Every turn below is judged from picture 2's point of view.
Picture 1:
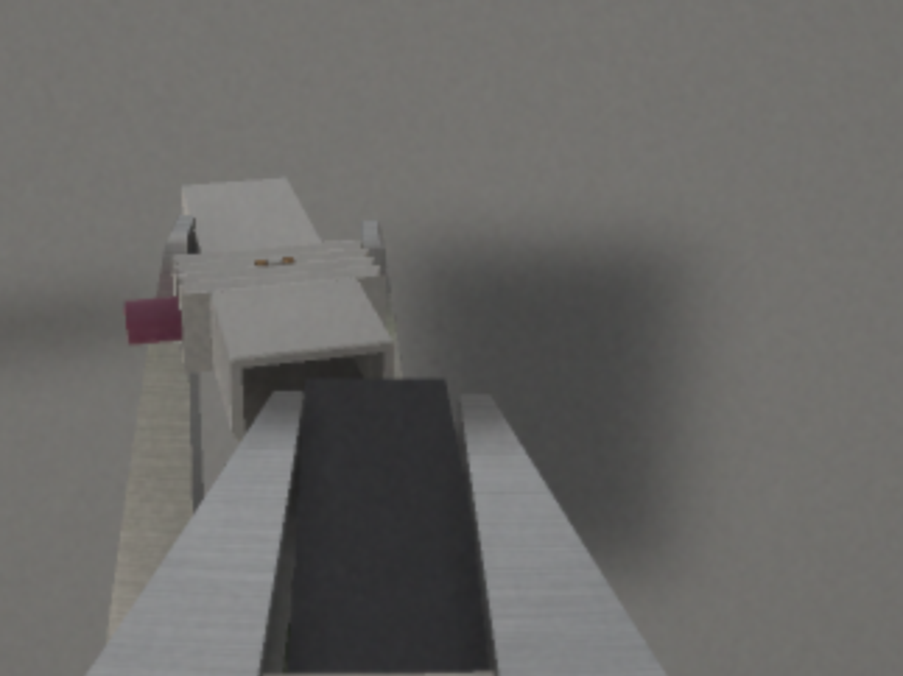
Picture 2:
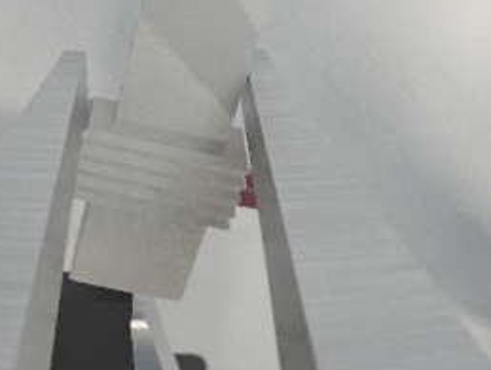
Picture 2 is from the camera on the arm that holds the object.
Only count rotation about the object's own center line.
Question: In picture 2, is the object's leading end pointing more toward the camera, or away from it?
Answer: away
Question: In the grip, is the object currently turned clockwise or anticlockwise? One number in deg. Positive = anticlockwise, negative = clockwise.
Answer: -1
